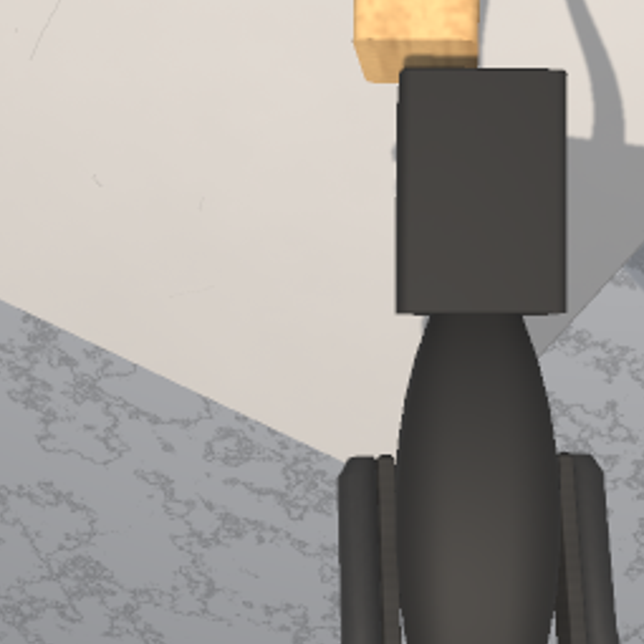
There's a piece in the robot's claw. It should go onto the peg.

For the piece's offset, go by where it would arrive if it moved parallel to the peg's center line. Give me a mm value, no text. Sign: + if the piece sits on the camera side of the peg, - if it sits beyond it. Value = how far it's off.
-5
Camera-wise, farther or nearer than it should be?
Farther
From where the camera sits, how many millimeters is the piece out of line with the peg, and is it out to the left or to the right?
6 mm, to the right
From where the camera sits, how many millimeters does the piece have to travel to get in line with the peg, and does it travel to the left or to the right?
6 mm, to the left
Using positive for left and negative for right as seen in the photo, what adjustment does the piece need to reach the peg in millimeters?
+6 mm
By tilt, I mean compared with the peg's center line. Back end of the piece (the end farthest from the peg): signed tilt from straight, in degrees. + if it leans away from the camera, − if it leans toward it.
2°
